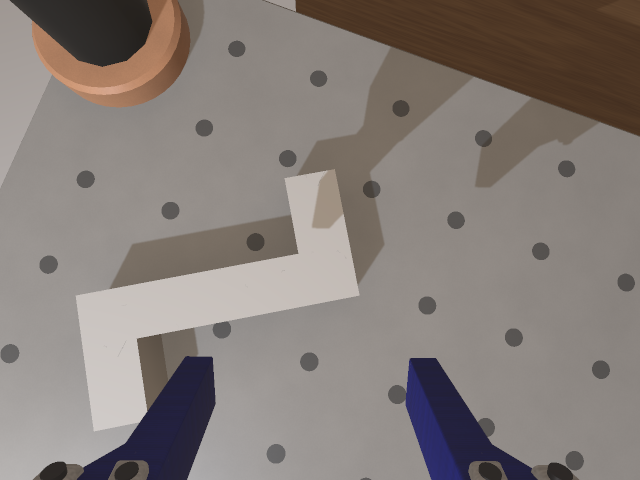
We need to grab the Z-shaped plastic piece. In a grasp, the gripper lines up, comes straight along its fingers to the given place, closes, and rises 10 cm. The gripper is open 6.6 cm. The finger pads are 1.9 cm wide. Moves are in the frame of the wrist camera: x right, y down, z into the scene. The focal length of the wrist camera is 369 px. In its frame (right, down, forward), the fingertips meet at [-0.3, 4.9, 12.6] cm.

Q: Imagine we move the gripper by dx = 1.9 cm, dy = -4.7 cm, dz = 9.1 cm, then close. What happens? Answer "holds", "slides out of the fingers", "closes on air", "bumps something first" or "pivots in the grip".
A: bumps something first

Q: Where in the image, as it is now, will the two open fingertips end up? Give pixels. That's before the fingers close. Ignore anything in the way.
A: [290, 242] and [402, 243]

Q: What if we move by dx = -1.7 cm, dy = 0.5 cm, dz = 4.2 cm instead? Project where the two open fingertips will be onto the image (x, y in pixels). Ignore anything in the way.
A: [203, 356] and [348, 357]

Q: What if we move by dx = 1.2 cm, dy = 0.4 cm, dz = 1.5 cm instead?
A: [258, 377] and [430, 378]

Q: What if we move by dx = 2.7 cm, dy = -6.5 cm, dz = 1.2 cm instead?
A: [294, 194] and [470, 197]

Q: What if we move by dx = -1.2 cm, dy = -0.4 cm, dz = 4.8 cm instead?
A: [218, 334] and [358, 335]
